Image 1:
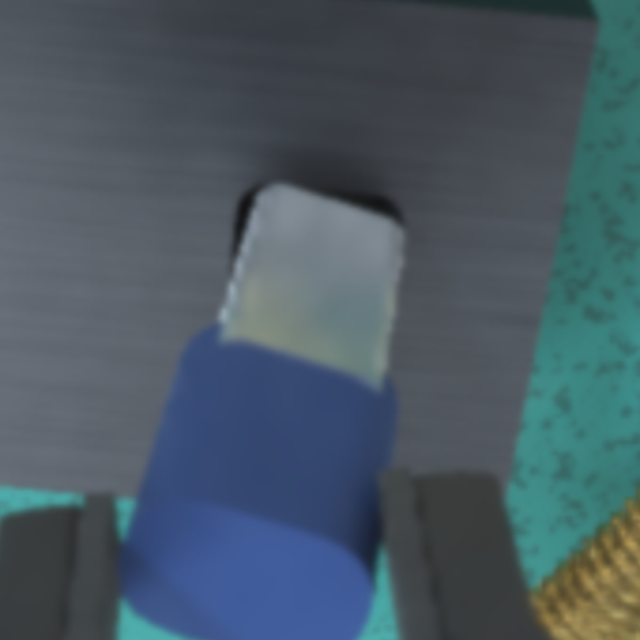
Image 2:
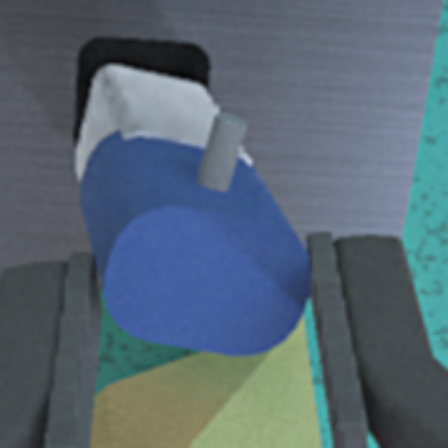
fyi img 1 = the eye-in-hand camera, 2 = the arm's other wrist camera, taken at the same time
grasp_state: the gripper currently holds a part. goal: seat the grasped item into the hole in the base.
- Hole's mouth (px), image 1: x=314, y=267
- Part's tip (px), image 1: x=315, y=262
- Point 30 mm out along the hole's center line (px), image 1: x=315, y=455
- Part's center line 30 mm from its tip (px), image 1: x=265, y=490
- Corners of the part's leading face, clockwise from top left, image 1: x=267, y=179, x=406, y=224, x=361, y=340, x=229, y=298
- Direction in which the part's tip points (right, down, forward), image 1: [0.13, -0.62, 0.77]
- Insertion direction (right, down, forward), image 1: [0.02, -0.55, 0.84]
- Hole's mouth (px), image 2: x=141, y=102
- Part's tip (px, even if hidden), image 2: x=141, y=129
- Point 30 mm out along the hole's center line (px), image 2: x=148, y=235
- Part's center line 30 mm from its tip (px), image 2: x=188, y=236
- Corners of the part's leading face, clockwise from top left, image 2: x=100, y=63, x=208, y=88, x=180, y=192, x=74, y=170
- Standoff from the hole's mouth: 3 mm
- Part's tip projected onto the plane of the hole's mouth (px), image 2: x=140, y=118
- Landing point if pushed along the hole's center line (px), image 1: x=315, y=247
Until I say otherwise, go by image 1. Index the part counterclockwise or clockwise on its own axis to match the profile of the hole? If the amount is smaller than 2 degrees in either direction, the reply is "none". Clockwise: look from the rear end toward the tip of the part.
Counterclockwise
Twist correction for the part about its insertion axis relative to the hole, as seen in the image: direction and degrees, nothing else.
counterclockwise 10.9°
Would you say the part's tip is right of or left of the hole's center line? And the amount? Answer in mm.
0 mm
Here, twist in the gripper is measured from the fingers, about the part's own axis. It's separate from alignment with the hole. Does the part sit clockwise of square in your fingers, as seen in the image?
Yes
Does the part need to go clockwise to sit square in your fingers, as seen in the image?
No
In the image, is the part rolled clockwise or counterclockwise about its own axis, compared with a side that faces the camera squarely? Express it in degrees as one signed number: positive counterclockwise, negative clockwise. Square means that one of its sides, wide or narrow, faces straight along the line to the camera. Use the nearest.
-5.9
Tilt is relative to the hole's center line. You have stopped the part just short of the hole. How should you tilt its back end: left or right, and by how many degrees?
Right, 6.7°
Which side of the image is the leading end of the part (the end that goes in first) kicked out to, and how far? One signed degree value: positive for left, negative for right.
-6.7°
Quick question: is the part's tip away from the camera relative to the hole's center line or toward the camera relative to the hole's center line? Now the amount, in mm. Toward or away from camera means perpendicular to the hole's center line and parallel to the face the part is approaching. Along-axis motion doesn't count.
Toward, 2 mm
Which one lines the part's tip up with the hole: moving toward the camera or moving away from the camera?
Away
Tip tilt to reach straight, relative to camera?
5.5° away from the camera.
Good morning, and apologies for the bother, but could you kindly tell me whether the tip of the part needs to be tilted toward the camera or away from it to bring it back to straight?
Away
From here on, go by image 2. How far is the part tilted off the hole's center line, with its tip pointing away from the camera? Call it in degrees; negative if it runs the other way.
5.5
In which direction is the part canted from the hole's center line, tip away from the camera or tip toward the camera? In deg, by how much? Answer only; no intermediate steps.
Away, 5.5 degrees
